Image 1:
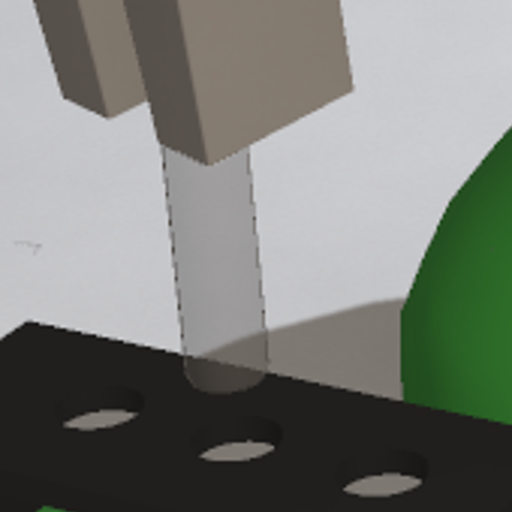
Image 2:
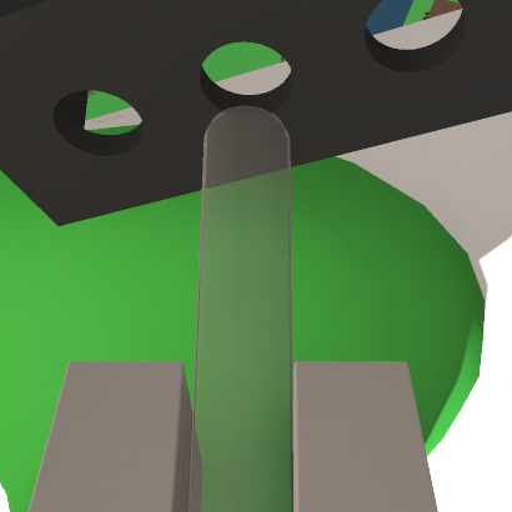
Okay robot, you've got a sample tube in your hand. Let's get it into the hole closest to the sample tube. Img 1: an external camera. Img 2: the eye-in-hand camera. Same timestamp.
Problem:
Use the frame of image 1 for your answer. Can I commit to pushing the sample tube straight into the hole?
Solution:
Yes. It's lined up and straight, so push it straight in.
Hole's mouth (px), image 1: (236, 438)
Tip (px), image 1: (228, 375)
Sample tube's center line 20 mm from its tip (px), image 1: (209, 190)
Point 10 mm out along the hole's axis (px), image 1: (228, 348)
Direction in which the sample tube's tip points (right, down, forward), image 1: [0.04, 0.95, 0.32]
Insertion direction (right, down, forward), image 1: [0.04, 0.95, 0.32]
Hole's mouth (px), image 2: (246, 81)
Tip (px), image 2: (247, 135)
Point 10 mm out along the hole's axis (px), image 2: (245, 161)
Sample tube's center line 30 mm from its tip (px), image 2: (243, 419)
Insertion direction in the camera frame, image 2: [-0.01, -0.93, 0.36]
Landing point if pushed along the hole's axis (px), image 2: (248, 80)
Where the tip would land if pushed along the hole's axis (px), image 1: (234, 438)
